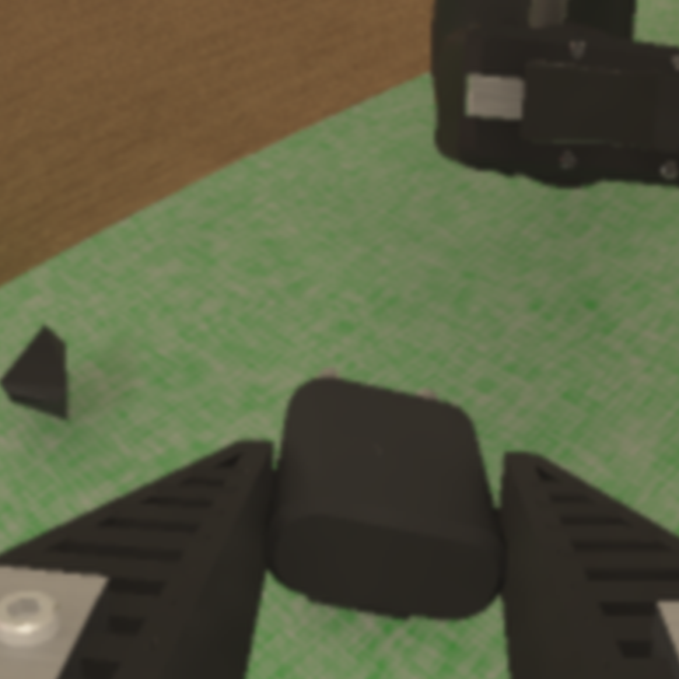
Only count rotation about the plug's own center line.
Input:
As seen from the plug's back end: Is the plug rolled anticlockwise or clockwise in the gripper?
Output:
clockwise

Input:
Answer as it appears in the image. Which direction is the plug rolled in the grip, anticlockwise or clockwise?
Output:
clockwise

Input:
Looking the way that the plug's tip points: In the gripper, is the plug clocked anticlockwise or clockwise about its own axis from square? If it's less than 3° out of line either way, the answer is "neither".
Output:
clockwise

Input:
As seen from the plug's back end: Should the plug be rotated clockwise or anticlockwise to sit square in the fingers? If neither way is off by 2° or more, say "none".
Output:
anticlockwise

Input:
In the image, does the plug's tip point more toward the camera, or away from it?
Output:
away
